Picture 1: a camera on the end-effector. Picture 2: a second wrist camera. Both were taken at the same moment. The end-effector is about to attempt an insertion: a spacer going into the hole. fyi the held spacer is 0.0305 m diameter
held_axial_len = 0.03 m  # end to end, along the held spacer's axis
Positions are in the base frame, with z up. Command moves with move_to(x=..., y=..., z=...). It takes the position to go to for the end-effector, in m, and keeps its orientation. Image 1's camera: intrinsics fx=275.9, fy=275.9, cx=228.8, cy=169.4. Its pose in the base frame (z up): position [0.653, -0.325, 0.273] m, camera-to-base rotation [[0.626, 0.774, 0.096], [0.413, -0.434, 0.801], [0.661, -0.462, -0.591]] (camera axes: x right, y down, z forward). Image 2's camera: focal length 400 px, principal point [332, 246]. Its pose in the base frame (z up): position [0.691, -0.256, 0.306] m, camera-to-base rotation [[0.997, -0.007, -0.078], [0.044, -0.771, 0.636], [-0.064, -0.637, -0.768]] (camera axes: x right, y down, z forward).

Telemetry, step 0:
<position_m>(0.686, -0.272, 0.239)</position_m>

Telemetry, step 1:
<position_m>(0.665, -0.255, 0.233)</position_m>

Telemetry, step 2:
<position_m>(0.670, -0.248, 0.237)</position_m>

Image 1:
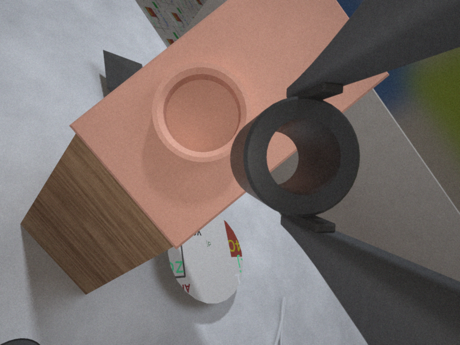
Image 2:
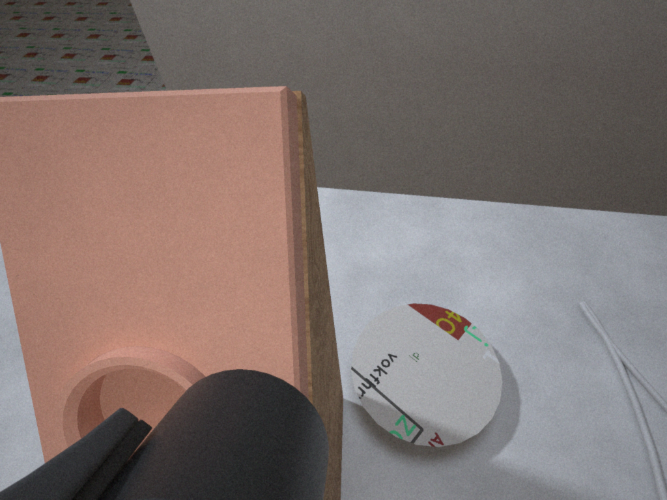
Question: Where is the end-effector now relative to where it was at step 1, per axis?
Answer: (0.005, 0.007, 0.004)
